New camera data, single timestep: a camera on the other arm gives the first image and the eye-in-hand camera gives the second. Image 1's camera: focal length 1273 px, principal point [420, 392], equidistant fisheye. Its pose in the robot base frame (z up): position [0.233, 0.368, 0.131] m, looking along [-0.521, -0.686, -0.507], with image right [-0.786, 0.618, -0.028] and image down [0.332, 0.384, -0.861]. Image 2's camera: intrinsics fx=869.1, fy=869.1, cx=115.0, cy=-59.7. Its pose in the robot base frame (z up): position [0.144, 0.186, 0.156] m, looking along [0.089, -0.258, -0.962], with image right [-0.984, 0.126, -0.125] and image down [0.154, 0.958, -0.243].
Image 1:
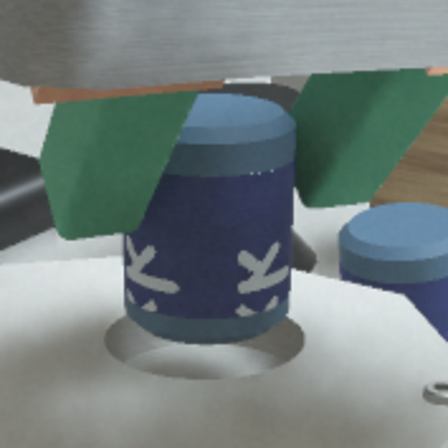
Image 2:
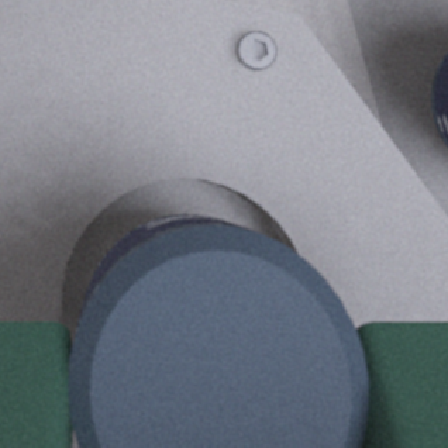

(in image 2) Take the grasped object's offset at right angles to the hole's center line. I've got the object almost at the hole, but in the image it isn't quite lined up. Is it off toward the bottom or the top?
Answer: bottom

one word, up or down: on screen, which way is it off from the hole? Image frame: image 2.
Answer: down

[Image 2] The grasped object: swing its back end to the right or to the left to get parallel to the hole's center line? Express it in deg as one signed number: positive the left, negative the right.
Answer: 0
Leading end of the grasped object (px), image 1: [207, 316]
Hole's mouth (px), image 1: [204, 336]
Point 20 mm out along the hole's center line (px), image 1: [205, 218]
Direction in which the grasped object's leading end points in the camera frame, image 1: [-0.07, 0.90, 0.43]
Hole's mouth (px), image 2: [186, 310]
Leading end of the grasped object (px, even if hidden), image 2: [188, 325]
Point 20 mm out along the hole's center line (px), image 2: [201, 337]
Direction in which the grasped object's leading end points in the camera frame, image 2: [0.00, 0.27, 0.96]
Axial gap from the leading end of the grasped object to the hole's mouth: 3.9 mm
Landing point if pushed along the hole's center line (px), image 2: [185, 320]
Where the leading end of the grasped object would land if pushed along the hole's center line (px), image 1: [207, 339]
